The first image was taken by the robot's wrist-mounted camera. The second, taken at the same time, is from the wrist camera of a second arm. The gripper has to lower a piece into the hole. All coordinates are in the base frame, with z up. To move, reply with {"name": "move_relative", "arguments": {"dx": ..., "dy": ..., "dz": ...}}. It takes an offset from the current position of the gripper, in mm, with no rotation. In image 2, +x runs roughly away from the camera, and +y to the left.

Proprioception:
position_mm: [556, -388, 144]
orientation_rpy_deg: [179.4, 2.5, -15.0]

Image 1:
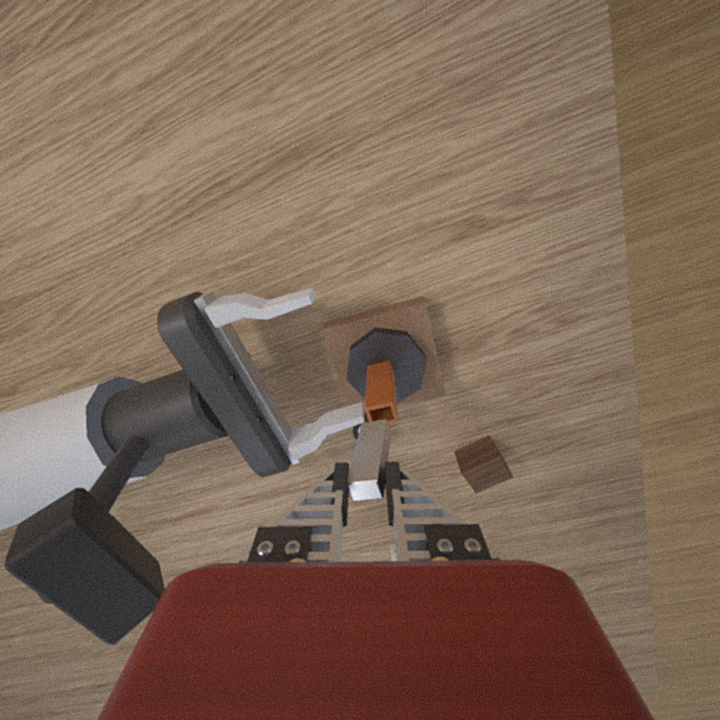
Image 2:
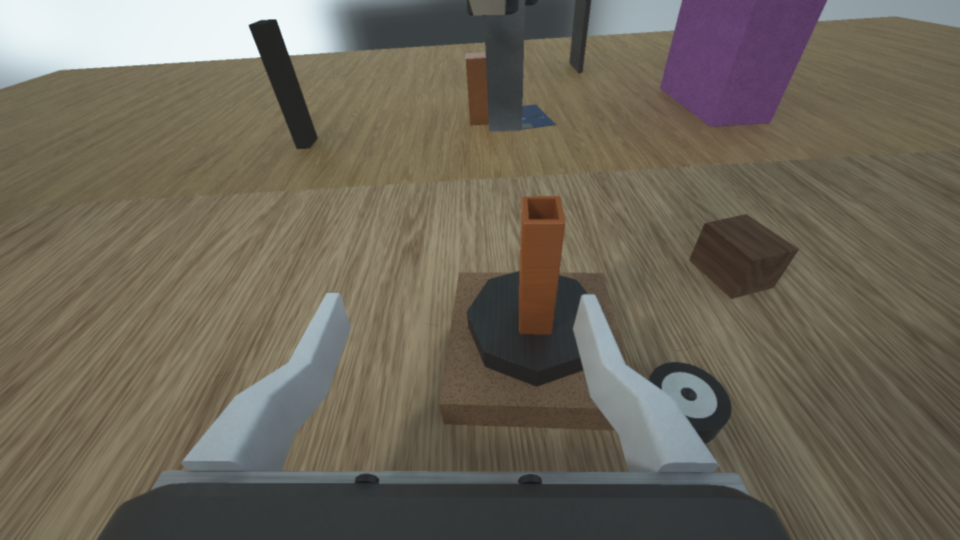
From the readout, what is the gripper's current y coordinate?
-388 mm
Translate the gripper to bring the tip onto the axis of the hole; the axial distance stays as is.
{"name": "move_relative", "arguments": {"dx": 0, "dy": -13, "dz": 0}}
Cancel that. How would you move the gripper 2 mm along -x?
{"name": "move_relative", "arguments": {"dx": -2, "dy": 0, "dz": 0}}
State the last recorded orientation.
[179.4, 2.5, -15.0]
